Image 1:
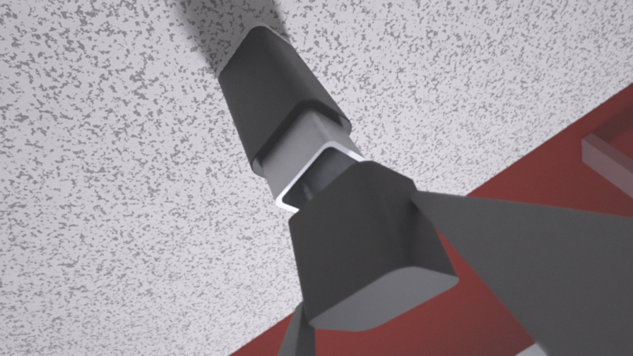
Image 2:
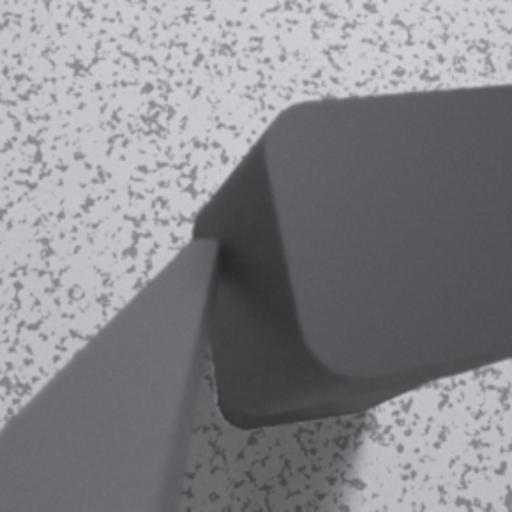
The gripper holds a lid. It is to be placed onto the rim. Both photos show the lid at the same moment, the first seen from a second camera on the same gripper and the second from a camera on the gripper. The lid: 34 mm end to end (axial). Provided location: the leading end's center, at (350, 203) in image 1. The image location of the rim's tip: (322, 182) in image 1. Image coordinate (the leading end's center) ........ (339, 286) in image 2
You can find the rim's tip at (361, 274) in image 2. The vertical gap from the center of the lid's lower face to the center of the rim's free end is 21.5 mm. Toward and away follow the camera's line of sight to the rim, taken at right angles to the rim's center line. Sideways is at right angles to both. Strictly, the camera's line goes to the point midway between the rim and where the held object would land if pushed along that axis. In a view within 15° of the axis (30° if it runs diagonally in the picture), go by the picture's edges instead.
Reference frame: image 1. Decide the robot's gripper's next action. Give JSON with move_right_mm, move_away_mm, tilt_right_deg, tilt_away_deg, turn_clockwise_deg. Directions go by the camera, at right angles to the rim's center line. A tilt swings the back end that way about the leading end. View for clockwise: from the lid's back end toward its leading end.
{"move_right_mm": -4.8, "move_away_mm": 7.8, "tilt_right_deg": 11, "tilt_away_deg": -6, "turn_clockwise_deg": 4}

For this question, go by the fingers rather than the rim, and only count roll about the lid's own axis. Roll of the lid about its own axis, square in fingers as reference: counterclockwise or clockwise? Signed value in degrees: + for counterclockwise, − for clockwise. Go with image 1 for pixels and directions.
13

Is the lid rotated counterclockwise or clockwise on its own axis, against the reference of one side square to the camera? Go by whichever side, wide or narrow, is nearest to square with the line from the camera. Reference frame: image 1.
Counterclockwise
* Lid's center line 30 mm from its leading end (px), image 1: (378, 291)
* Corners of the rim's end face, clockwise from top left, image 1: (329, 138), (370, 162), (316, 220), (271, 204)
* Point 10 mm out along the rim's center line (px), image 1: (332, 200)
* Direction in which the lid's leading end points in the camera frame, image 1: [-0.21, -0.77, 0.61]
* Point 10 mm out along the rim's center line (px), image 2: (372, 260)
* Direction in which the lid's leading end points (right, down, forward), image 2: [-0.31, 0.41, 0.86]
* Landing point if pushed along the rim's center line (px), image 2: (318, 313)
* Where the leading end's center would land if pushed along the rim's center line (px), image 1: (326, 163)
